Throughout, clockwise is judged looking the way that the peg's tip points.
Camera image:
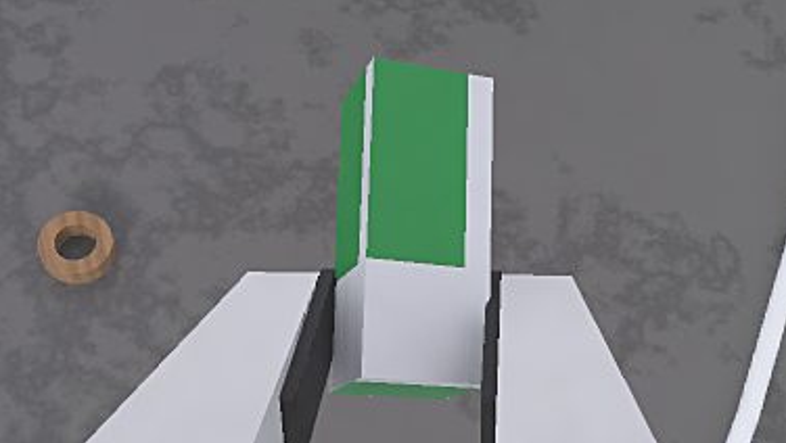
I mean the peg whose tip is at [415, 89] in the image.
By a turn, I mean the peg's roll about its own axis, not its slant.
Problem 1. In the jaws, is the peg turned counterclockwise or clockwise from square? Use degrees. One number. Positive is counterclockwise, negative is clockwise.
-22
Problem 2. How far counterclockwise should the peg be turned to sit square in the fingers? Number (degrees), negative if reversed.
+22
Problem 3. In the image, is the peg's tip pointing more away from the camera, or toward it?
Away
